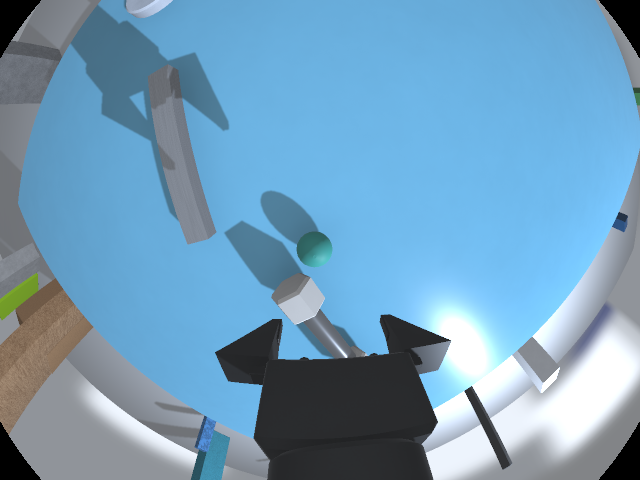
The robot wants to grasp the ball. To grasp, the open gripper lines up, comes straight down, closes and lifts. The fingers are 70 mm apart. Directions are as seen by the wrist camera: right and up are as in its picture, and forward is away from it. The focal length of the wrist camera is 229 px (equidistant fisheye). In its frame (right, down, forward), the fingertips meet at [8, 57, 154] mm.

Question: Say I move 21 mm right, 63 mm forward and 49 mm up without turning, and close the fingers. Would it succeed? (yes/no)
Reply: no

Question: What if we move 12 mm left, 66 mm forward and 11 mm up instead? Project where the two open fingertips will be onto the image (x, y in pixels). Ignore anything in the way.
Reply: [280, 287] and [351, 285]

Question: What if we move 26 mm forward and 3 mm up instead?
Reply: [287, 308] and [372, 305]

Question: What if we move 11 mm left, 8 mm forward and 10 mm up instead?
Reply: [268, 305] and [363, 302]

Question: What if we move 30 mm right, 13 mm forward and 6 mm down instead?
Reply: [324, 324] and [410, 317]
